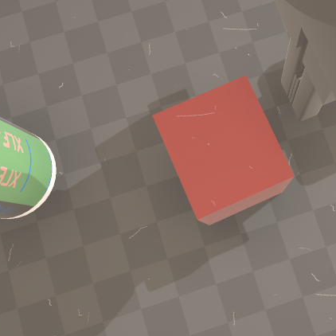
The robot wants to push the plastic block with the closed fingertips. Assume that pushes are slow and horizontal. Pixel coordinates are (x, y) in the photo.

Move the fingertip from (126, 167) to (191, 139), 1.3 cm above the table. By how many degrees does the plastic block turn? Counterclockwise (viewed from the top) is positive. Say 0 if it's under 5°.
-15
